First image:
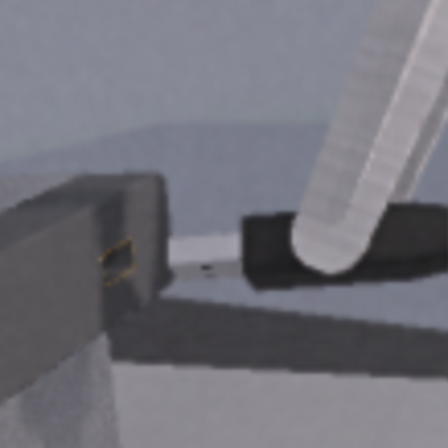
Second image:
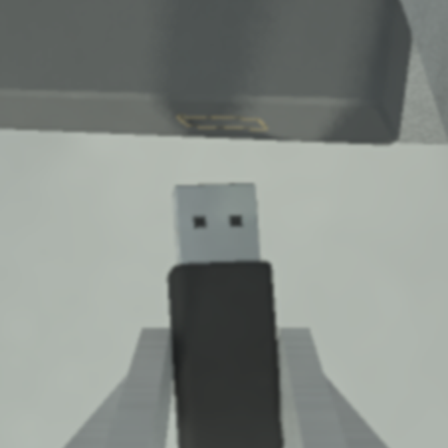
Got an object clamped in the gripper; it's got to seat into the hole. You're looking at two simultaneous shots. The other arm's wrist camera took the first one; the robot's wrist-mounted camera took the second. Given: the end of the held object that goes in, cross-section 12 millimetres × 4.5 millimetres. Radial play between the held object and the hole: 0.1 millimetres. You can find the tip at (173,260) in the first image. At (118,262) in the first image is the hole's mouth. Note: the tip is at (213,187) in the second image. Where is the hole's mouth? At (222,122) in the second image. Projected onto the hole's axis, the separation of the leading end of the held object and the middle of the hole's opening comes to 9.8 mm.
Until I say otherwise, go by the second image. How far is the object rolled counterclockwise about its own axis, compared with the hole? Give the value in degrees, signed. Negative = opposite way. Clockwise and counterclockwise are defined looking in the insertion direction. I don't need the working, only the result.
-26

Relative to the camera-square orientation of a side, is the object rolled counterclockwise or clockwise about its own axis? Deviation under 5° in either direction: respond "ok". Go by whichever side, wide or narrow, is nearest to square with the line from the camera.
Clockwise

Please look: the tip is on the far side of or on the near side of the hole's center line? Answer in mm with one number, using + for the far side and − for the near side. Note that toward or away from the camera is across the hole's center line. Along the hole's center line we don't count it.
0

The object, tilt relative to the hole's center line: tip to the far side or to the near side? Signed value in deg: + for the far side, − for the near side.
4

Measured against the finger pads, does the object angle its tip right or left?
Left

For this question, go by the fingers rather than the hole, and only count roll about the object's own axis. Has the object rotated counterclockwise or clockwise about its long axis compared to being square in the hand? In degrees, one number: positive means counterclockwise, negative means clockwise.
-8

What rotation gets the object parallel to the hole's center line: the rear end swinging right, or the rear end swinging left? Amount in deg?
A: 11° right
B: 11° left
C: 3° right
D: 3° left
B
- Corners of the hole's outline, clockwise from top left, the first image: (102,256), (130,239), (134,267), (105,285)
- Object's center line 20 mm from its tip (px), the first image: (297,250)
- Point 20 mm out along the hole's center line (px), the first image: (233,258)
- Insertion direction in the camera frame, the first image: [-0.91, -0.04, 0.42]
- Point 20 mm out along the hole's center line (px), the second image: (204,255)
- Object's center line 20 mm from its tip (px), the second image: (222,321)
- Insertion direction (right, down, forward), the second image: [0.13, -0.99, 0.02]
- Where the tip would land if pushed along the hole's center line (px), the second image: (222,122)
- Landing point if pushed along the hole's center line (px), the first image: (118,261)
